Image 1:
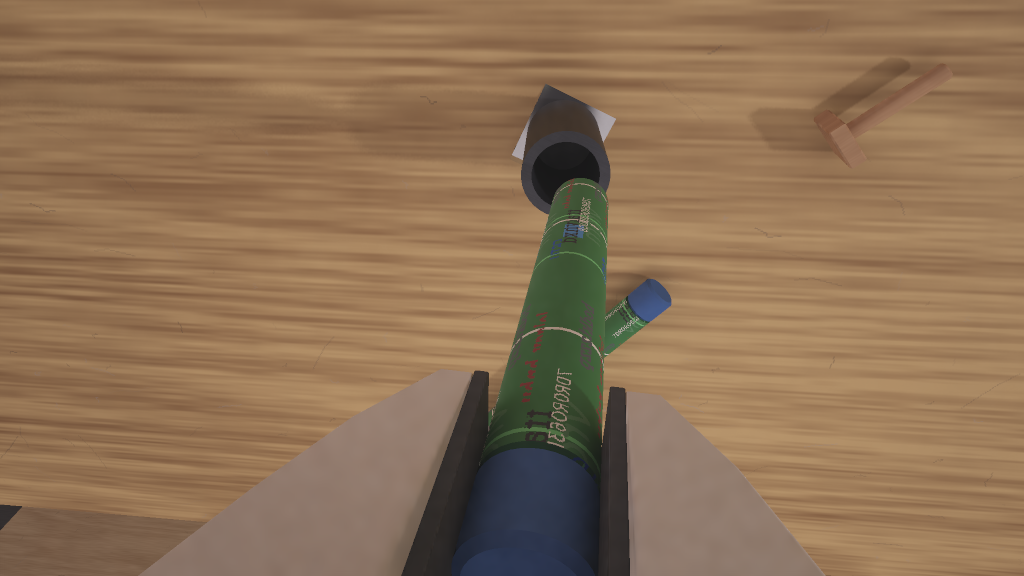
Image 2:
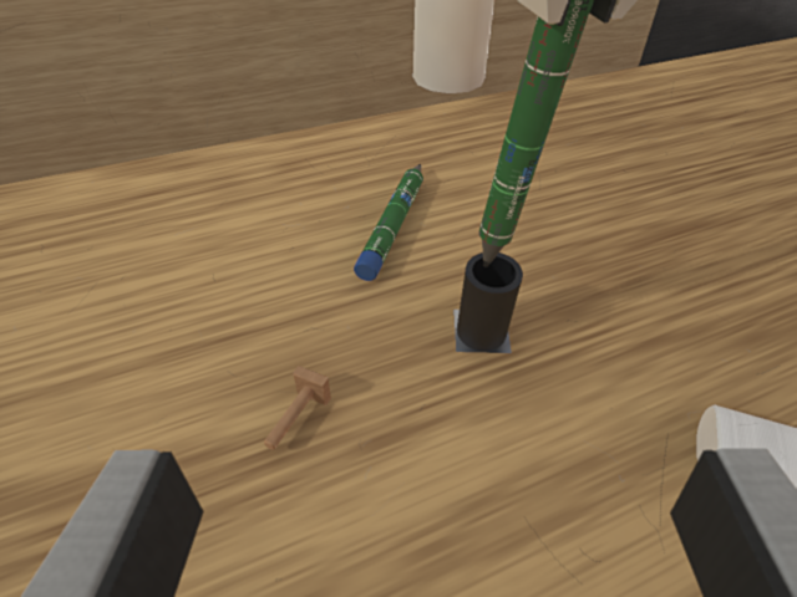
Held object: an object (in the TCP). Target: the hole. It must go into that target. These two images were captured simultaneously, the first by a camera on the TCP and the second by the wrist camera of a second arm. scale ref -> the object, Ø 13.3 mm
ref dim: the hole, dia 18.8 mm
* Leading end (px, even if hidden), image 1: (583, 182)
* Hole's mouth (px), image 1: (565, 175)
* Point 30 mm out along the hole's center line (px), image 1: (568, 216)
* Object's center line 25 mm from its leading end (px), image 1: (578, 216)
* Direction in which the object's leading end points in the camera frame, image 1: [0.16, -0.47, 0.87]
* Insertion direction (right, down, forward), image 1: [0.06, -0.48, 0.88]
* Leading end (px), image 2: (485, 266)
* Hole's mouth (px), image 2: (494, 271)
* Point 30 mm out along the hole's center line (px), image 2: (505, 217)
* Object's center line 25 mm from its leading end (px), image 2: (500, 219)
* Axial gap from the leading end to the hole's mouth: 5.0 mm
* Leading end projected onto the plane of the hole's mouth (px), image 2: (484, 274)
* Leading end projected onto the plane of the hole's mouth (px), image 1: (582, 176)

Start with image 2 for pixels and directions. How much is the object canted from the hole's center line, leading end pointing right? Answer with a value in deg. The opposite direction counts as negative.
-5

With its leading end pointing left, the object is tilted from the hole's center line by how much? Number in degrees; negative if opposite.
5

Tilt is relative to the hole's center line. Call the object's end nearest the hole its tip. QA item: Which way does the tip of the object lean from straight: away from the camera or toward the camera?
The tip leans 3° toward the camera.

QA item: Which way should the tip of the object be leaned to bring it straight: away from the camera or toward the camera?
The tip should be leaned 3° away from the camera.

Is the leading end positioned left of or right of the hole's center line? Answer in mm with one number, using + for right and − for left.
-3.8

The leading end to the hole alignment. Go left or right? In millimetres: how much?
3.8 mm right

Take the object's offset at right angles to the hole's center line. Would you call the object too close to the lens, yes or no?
Yes

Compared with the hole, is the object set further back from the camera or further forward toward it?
Further forward

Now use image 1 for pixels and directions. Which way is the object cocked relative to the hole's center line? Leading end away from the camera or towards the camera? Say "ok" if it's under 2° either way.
ok

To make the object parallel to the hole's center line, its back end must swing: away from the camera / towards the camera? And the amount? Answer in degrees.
1° away
